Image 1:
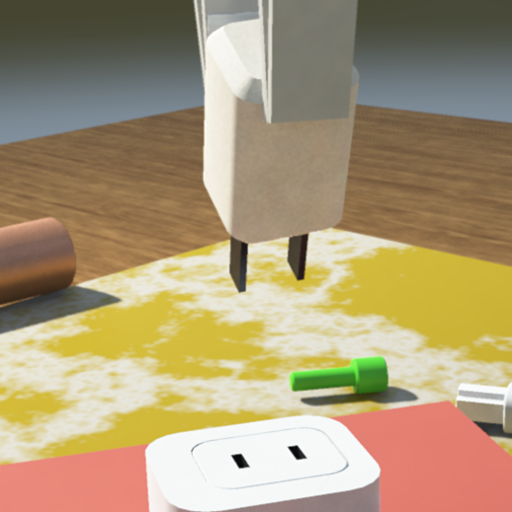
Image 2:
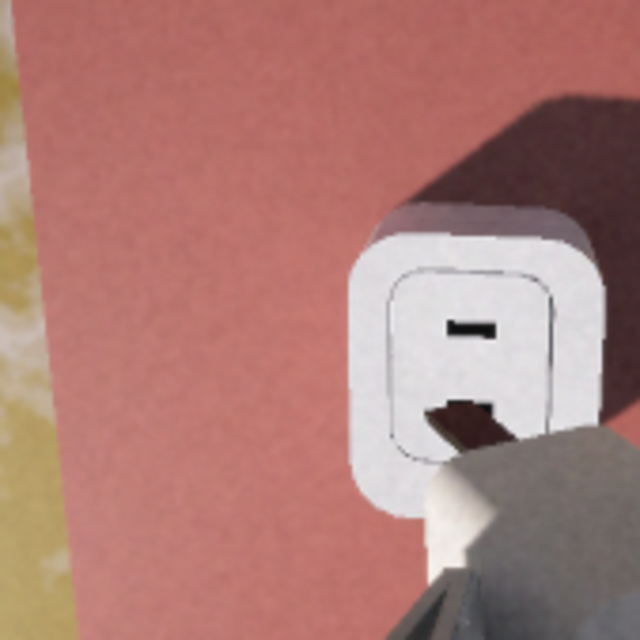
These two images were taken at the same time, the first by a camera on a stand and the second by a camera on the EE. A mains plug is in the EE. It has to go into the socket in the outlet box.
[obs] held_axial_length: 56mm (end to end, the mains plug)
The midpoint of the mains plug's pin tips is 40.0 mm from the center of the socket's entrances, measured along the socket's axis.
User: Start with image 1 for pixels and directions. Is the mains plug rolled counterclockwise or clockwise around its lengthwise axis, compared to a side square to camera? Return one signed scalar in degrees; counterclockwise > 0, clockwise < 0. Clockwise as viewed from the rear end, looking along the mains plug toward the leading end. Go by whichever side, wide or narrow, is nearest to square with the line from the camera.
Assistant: 22

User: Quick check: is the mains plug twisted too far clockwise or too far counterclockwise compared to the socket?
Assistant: counterclockwise

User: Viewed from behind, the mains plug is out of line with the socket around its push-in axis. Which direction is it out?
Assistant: Counterclockwise

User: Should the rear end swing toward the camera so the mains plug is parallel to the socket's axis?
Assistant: No

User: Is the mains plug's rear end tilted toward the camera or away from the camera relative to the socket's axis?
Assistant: Toward

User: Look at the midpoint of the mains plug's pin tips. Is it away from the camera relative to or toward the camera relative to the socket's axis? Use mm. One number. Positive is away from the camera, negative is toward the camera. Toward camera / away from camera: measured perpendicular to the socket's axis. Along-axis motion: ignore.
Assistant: 1.5

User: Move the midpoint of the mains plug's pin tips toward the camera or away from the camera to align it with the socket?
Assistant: Toward

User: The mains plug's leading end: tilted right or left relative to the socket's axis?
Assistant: Left
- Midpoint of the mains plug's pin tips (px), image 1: [266, 277]
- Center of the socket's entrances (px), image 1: [268, 456]
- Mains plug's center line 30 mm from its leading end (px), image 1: [274, 162]
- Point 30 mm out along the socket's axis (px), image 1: [264, 325]
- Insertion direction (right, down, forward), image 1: [0.04, 0.95, 0.30]
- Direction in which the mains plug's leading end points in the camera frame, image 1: [-0.03, 0.72, 0.69]
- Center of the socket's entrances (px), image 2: [470, 369]
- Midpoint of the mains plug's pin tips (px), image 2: [450, 457]
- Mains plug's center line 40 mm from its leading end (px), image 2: [614, 614]
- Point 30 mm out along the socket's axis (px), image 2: [463, 438]
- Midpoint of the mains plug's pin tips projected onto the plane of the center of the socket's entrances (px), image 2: [462, 362]
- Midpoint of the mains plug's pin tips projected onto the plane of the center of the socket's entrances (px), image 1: [272, 453]

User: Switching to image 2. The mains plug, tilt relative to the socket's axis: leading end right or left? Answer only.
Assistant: Left

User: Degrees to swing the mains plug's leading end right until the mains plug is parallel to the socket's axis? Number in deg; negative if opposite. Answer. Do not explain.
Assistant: 26
